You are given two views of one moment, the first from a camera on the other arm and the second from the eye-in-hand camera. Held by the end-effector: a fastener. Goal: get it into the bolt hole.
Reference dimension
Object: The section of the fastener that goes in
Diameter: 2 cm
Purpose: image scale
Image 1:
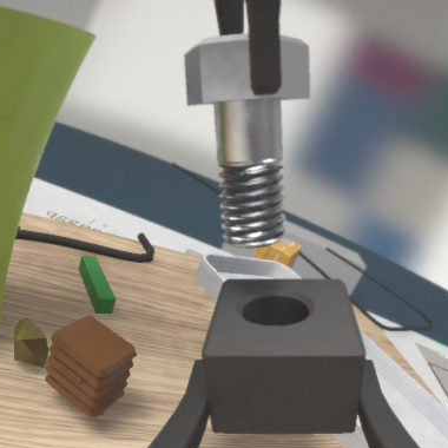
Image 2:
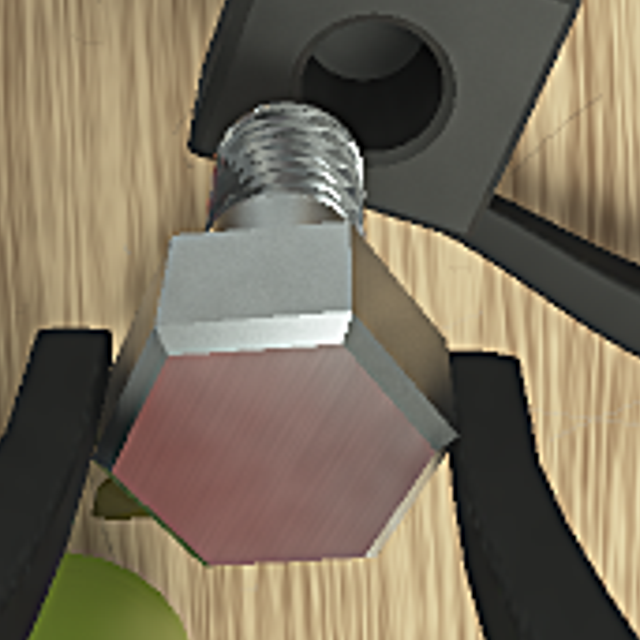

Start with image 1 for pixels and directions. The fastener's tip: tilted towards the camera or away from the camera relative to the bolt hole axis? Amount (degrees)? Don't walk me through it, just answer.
0°
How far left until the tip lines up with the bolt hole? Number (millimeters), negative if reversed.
-6
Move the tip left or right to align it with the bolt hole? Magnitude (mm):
Right, 6 mm
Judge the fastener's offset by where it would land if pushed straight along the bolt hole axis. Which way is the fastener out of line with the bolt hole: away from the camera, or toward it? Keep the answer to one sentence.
It is out of line away from the camera.
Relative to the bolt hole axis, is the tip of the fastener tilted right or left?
Right
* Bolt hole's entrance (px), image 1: (275, 306)
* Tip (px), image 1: (254, 238)
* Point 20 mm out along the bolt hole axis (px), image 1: (274, 244)
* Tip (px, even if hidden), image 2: (288, 164)
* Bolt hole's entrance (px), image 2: (372, 92)
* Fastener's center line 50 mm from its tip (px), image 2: (275, 396)
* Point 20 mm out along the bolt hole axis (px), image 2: (379, 152)
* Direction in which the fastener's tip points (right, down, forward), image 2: [0.04, -0.48, 0.88]
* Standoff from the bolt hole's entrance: 18 mm
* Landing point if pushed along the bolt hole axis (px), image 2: (290, 108)
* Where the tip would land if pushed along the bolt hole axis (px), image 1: (256, 291)
